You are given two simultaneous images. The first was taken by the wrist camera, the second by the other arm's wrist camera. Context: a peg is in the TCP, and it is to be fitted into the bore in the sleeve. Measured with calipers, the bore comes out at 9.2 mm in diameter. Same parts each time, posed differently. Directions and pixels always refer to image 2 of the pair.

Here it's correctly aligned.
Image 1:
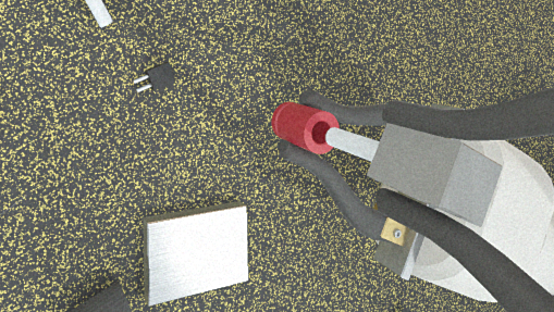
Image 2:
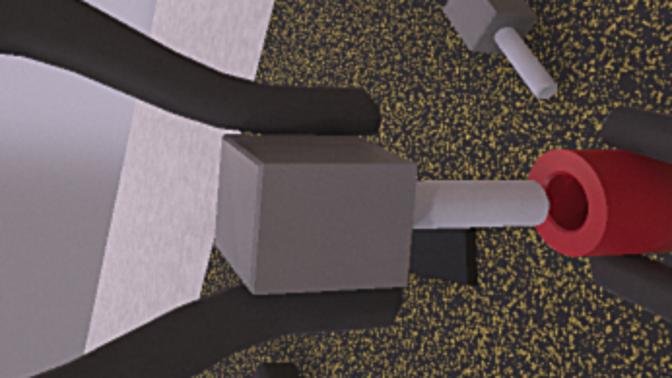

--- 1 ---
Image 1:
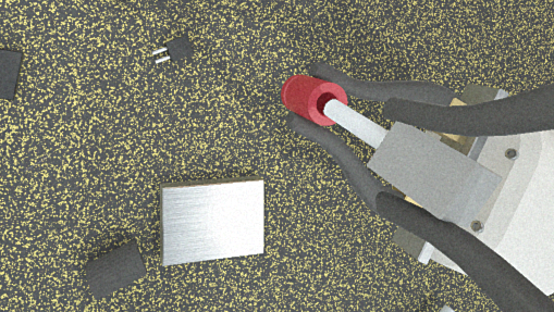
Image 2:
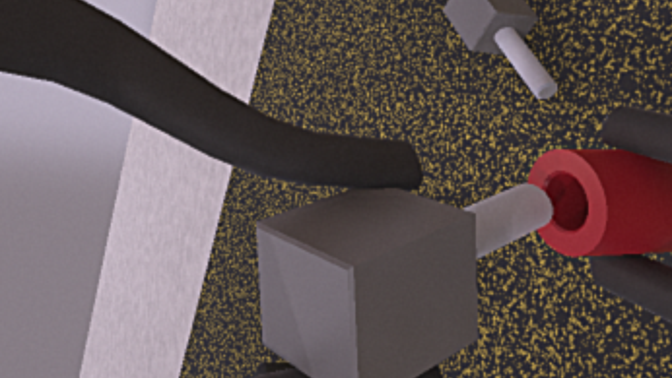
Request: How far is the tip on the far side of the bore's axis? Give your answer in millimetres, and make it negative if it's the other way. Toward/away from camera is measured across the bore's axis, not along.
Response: 1.8
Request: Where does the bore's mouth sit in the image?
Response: (563,201)
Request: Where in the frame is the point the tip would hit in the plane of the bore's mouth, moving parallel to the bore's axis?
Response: (555,203)
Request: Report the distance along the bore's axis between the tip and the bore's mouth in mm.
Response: 4.4 mm

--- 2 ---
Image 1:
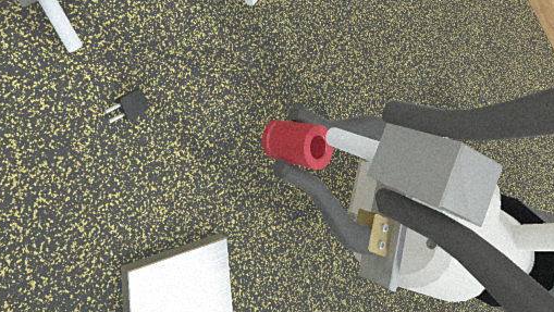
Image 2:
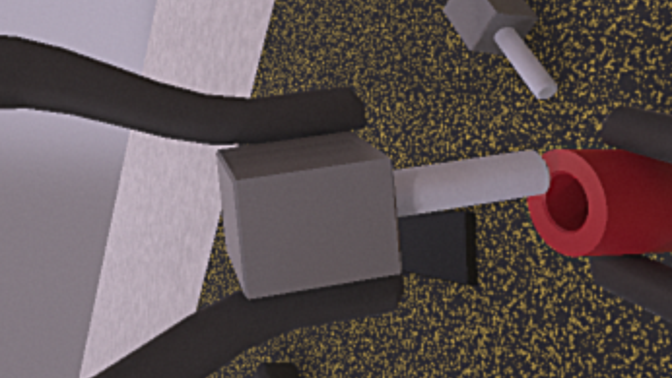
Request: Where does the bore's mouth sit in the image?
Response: (563,201)
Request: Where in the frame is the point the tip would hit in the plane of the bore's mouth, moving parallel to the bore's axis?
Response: (564,171)
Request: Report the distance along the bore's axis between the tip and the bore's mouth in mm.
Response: 5.0 mm

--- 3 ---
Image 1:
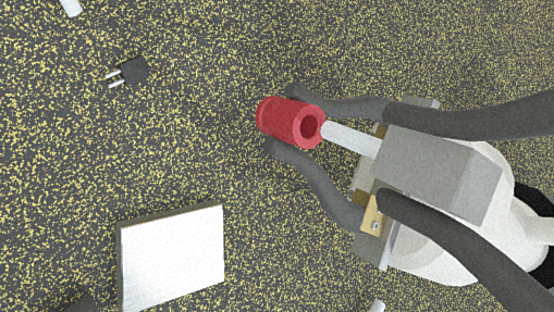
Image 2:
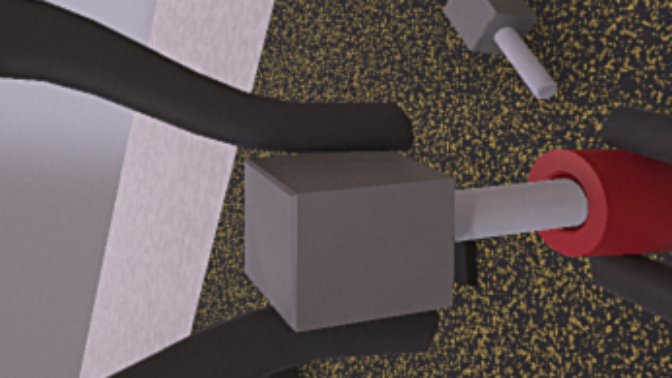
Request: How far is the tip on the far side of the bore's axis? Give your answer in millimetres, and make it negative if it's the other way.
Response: -5.2
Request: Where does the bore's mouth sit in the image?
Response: (563,201)
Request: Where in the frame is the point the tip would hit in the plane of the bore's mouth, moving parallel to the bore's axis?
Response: (589,201)
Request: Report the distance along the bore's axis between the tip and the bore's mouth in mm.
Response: 3.1 mm

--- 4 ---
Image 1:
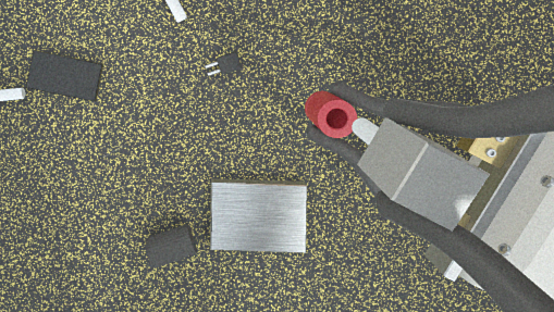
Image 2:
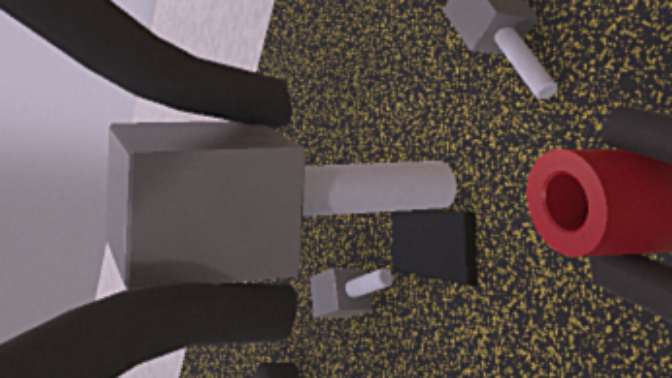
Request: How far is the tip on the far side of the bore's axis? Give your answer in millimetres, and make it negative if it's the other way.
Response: -0.8
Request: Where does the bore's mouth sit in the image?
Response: (563,201)
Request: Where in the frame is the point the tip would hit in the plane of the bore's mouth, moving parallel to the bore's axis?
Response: (564,182)
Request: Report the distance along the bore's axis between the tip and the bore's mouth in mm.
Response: 22.7 mm
